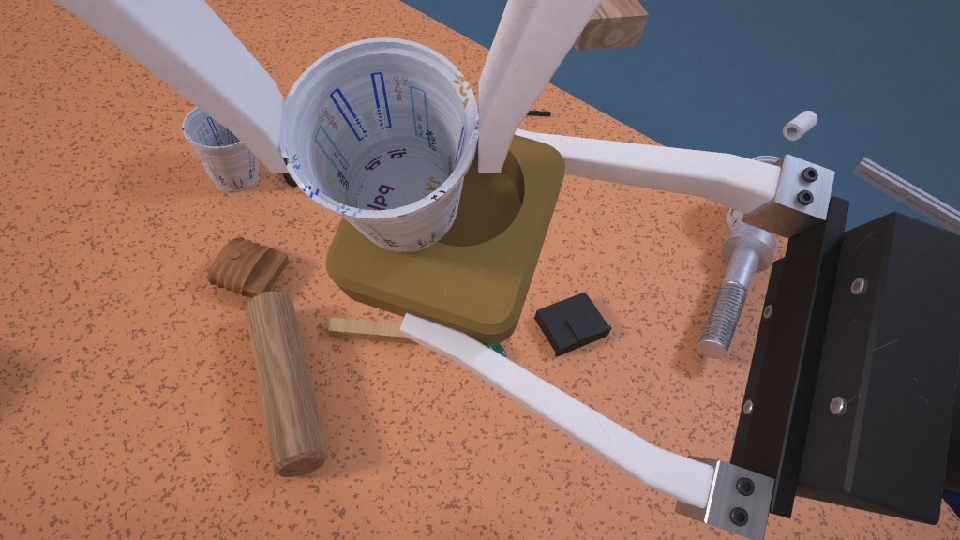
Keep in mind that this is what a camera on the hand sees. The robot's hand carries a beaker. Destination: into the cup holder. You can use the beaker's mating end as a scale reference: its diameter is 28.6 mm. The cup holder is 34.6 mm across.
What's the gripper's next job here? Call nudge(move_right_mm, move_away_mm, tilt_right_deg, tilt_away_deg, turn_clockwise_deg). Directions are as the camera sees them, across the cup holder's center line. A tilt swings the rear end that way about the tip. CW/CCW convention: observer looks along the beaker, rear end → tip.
nudge(16.1, 1.5, 0, 0, 0)
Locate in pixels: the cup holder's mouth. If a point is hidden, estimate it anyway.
(462, 187)
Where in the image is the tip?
(406, 202)
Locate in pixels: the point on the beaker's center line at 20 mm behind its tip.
(395, 171)
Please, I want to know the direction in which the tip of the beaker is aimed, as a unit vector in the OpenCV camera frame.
[0.01, 0.27, 0.96]
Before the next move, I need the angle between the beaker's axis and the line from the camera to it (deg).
23°
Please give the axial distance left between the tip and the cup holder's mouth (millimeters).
1.3 mm
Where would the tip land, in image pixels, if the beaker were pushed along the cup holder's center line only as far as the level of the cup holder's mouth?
(406, 204)
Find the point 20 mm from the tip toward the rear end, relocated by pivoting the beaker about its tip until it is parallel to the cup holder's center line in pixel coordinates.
(395, 171)
